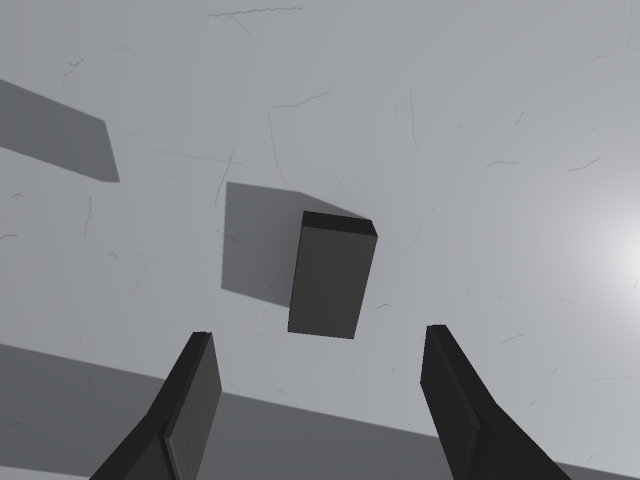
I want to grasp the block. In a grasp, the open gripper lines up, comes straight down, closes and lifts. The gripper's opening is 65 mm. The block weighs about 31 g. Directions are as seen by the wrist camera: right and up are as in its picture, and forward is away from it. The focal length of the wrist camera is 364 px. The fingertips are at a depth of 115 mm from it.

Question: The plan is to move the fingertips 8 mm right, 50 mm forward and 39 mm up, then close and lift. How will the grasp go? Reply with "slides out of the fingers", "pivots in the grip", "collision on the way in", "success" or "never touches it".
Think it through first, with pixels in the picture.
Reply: Open fingertips: (266, 237) and (409, 233)
Their height above the table: 8 mm
Way in: clear.
The fingers overlap it by 12 mm from their tips.
Width at the pads: 35 mm
Once gripped, the pads press on it about 5° from head-on.
Weight: about 31 g
Center of mass: (329, 276), 20 mm horizontally from the middle of where it's gripped
The pads can hold that.
Answer: success

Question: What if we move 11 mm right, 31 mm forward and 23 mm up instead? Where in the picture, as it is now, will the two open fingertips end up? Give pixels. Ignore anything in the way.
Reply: (266, 278) and (428, 274)

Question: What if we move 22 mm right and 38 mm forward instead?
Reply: (295, 331) and (449, 326)

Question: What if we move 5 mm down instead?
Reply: (217, 376) and (422, 370)

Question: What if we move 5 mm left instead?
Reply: (202, 361) and (407, 355)

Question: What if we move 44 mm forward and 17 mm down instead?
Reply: (245, 366) and (394, 361)

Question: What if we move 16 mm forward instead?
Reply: (230, 346) and (410, 340)
